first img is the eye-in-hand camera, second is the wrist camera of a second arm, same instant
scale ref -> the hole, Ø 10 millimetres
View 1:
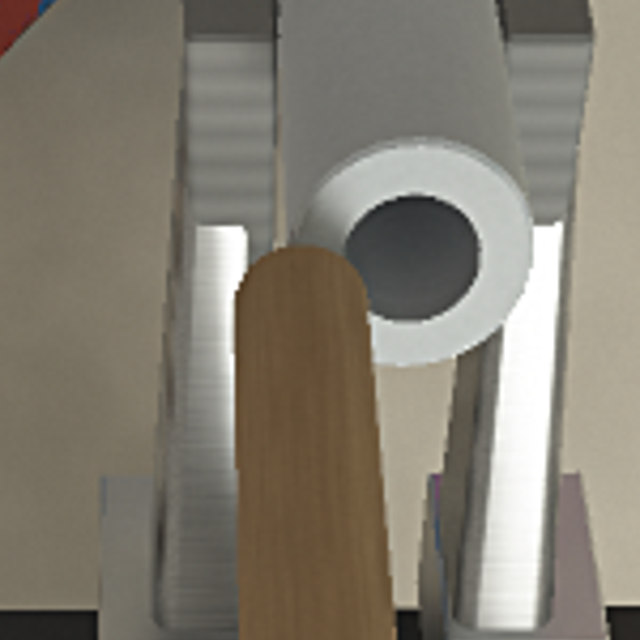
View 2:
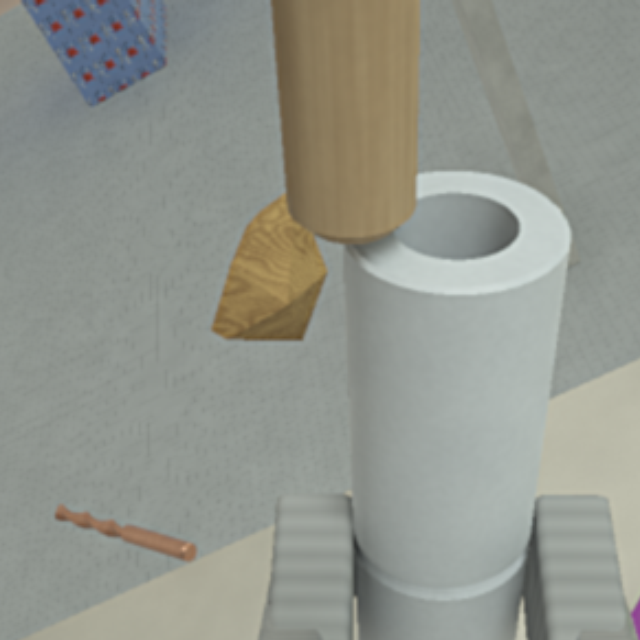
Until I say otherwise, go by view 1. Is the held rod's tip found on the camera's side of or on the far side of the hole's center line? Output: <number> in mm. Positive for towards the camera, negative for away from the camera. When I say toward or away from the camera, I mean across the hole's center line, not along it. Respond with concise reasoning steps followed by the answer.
View 1: tip at (300, 296), hole at (411, 260)
View 2: tip at (352, 219), hole at (456, 225)
Let g be the gap along the axis, d the offset away from view 1's camera, and s the offset to the right in view 1
s ≈ -8.2 mm
In view 1 it looks 1.3 mm out along the axis: 0.53 g + 0.85 d + 0.04 s = 1.3
In view 2 it looks 0.2 mm out along the axis: 0.87 g - 0.49 d + 0.09 s = 0.2
Solving: g = 1.6 mm, d = 0.9 mm
Answer: -0.9
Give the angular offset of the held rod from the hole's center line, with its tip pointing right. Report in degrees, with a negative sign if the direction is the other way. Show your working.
Tip at (300, 296)
30 mm back along its center line: (313, 569)
If it were straight, that would be at (313, 569)
The difference has a component of 0.0 px right
At about 15.76 px/mm, that's 0.0 / 15.76 = 0.0 mm
Its tail end leans asin(0.0 / 30) = 0° that way
Answer: 0
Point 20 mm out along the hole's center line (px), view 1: (429, 431)
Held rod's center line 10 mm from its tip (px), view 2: (348, 84)
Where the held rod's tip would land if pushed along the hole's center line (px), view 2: (352, 238)
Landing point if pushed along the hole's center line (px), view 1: (299, 283)
